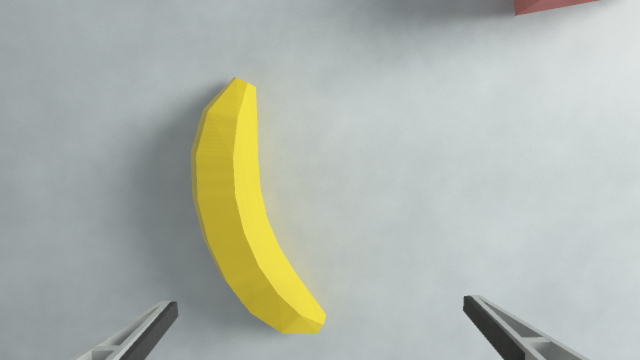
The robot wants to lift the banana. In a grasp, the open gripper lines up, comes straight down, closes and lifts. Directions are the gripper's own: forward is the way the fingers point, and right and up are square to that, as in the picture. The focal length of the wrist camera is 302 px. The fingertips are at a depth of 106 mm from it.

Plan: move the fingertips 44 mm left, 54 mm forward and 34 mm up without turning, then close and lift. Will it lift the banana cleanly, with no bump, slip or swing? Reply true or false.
true
